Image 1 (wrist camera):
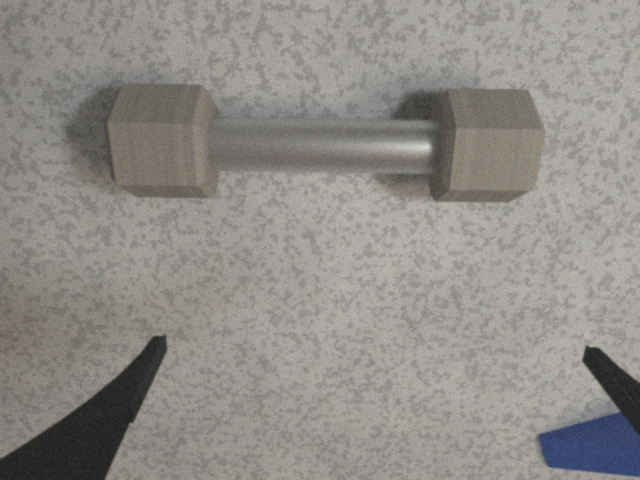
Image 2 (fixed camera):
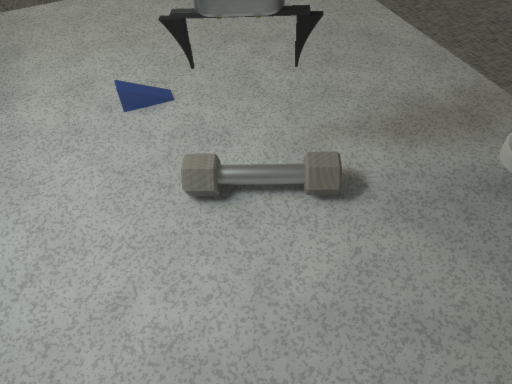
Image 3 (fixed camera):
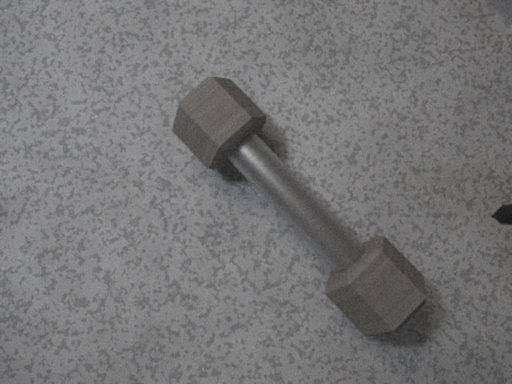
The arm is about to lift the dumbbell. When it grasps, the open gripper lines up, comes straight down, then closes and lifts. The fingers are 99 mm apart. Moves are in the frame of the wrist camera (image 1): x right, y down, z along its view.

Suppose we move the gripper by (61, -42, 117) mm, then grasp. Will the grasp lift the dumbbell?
No

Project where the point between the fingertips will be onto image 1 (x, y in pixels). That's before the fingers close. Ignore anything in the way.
(480, 203)

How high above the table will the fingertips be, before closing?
26 mm
